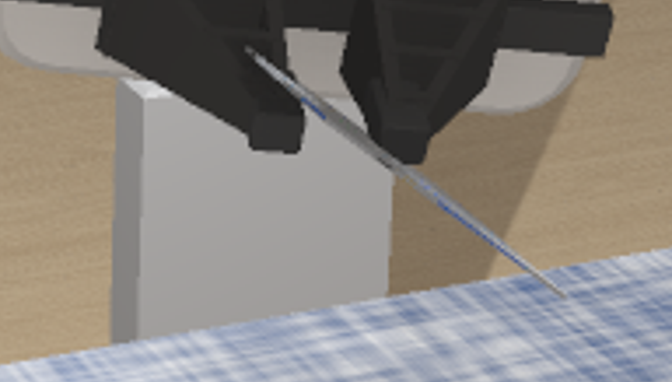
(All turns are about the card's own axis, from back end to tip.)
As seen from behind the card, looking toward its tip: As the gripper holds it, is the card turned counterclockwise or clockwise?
counterclockwise

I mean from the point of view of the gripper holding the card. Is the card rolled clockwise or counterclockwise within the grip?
counterclockwise

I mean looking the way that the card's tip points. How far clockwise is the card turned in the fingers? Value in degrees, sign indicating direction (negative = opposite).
-30

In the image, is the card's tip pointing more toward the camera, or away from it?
toward

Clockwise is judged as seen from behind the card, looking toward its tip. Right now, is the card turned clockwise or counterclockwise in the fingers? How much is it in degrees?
30 degrees counterclockwise
